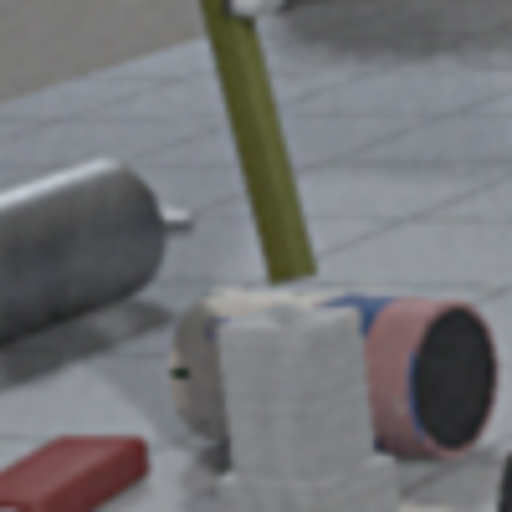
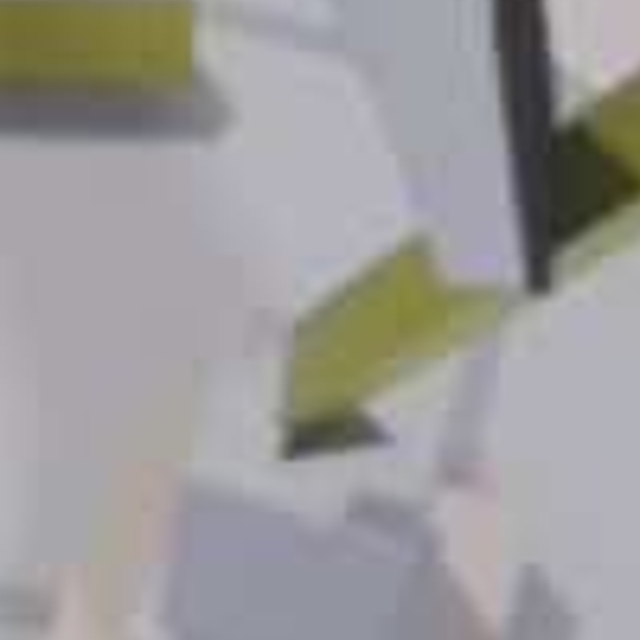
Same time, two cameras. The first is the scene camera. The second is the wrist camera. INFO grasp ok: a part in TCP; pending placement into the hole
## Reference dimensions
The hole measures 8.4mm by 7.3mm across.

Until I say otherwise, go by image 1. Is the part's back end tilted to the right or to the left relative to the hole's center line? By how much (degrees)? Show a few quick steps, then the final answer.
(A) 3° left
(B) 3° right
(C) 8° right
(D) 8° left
Tip at (295, 279)
30 mm back along its center line: (246, 84)
If it were straight, that would be at (272, 78)
The difference has a component of 27.0 px to the left
At about 6.83 px/mm, that's 27.0 / 6.83 = 4.0 mm
Its back end leans asin(4.0 / 30) = 8° that way, so its tip points to the right
So: D

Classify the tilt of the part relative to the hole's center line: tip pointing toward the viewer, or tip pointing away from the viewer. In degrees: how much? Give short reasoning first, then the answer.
If it were straight, the part would be seen about 79° from end-on
It's seen about 98° from end-on
Its back end leans 98 - 79 = 19° away from the viewer, so its tip points toward the viewer
So: toward, 19°
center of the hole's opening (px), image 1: (287, 316)
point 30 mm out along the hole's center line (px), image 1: (265, 116)
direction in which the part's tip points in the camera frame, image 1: [0.23, 0.97, -0.10]
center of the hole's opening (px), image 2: (329, 420)
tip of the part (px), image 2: (312, 384)
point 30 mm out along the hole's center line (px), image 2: (385, 170)
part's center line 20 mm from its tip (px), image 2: (427, 309)
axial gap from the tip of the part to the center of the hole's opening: 5.5 mm
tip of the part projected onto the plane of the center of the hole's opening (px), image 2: (304, 425)
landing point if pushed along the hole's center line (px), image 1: (299, 315)

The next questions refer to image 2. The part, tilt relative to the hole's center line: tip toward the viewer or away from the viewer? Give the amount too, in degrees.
away, 13°

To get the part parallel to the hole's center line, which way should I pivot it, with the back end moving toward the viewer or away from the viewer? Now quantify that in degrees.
away, 13°
